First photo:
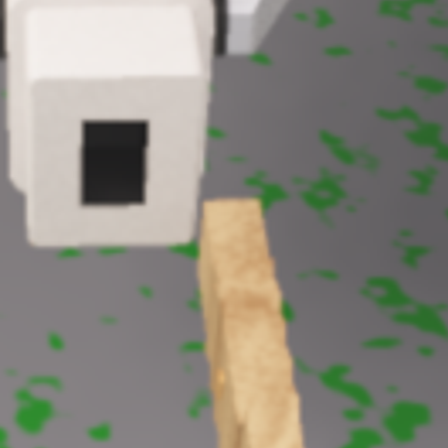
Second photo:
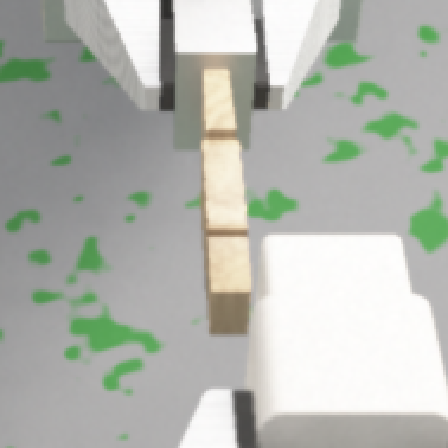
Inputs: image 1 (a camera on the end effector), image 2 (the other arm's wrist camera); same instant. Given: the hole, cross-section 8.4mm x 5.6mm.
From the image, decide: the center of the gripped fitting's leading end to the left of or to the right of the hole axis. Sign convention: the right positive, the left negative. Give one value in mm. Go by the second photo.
-10.4

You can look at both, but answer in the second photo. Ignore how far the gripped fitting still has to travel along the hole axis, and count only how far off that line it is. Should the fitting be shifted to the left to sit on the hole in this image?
No

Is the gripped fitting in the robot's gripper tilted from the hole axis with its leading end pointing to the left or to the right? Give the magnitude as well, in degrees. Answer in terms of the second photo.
1 deg right

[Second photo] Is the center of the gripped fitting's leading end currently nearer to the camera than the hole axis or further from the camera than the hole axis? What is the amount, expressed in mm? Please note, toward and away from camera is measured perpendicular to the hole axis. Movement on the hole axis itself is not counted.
4.6 mm further

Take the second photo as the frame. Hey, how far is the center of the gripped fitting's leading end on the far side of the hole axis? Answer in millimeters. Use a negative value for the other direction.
4.6

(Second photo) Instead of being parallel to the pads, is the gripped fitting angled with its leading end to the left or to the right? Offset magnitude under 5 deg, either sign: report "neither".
neither

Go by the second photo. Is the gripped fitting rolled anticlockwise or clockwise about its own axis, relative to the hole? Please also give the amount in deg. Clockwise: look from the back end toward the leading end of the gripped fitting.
0 deg

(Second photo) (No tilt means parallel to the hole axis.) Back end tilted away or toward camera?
away
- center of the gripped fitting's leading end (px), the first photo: x=227, y=233
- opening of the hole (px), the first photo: x=114, y=164
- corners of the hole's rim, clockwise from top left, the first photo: x=80, y=120, x=149, y=119, x=145, y=205, x=79, y=206
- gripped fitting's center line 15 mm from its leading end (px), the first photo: x=246, y=358
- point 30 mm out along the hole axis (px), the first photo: x=134, y=411
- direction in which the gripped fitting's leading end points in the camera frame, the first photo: [-0.01, -0.75, 0.66]
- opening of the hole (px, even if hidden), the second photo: x=322, y=289
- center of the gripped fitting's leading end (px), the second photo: x=230, y=314
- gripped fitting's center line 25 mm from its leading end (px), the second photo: x=219, y=174
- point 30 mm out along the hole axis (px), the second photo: x=299, y=113
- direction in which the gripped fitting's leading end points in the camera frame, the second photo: [0.01, 0.71, -0.70]
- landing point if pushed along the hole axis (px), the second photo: x=230, y=325
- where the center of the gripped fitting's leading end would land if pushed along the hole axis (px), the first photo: x=225, y=221

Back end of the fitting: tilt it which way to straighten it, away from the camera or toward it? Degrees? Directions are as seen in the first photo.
Toward the camera, 3°

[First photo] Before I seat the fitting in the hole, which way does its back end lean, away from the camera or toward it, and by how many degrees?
Away from the camera, by 3 degrees.
